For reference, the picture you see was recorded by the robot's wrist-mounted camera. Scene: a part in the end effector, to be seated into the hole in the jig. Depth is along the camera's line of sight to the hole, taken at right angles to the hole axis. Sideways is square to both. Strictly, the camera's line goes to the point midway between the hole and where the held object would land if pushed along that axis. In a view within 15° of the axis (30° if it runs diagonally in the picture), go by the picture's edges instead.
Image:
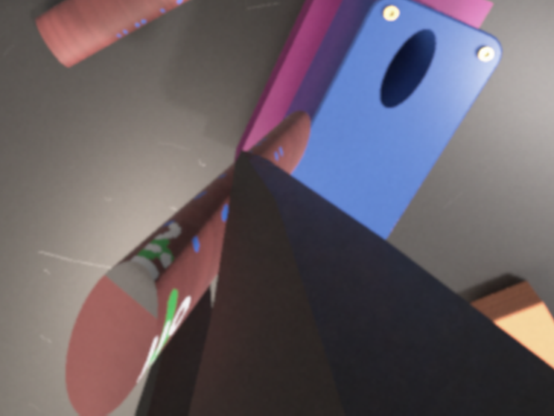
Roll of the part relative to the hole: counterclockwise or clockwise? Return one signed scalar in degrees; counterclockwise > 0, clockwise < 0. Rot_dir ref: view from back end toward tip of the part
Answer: -0.4

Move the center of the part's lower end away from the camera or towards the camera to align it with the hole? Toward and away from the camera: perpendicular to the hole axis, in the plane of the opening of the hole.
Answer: towards

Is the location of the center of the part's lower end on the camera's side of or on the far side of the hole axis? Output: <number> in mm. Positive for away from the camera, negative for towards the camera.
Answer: 5.4

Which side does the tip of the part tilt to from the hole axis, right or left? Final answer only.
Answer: right

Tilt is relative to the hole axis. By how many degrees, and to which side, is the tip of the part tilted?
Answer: 12.3° to the right

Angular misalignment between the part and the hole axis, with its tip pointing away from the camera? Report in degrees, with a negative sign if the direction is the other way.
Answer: 16.1
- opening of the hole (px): (407, 69)
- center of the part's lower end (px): (285, 148)
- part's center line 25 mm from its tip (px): (257, 179)
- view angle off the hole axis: 24.5 degrees
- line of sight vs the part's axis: 23.9 degrees
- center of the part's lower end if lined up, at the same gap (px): (417, 79)
